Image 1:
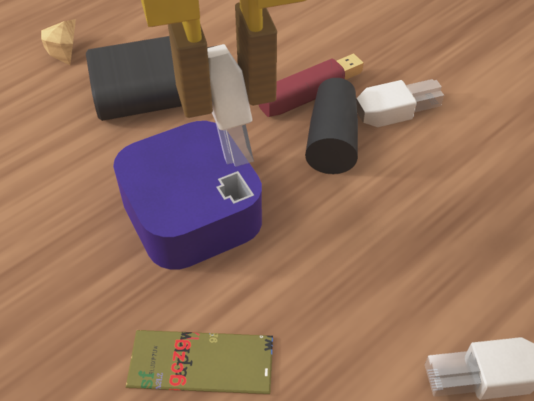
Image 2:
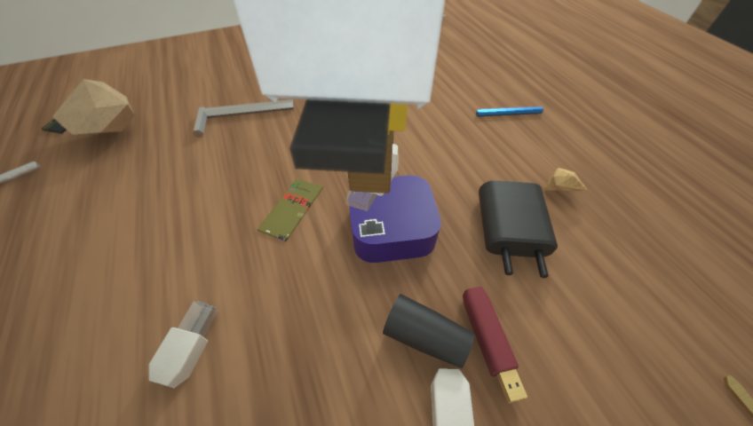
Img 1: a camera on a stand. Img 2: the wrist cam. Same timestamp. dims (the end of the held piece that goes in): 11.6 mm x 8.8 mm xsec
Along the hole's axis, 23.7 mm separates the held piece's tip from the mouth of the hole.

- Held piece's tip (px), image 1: (241, 157)
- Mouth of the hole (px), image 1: (235, 187)
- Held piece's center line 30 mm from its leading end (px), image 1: (222, 76)
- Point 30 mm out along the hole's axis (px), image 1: (232, 130)
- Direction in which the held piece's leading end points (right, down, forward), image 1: [0.18, 0.84, 0.51]
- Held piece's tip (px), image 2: (356, 203)
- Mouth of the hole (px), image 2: (371, 229)
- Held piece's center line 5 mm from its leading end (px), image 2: (360, 197)
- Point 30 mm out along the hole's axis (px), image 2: (371, 194)
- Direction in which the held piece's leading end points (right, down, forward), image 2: [-0.37, 0.61, 0.71]
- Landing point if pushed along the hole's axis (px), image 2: (358, 229)
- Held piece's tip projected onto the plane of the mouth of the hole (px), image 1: (243, 200)
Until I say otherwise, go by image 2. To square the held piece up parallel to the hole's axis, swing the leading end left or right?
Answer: Right
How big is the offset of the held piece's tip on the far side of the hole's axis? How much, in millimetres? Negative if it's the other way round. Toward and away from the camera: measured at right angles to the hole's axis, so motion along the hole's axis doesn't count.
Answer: -0.1
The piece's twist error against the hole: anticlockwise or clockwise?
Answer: The twist error is clockwise.
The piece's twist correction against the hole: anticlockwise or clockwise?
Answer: The twist correction is anticlockwise.
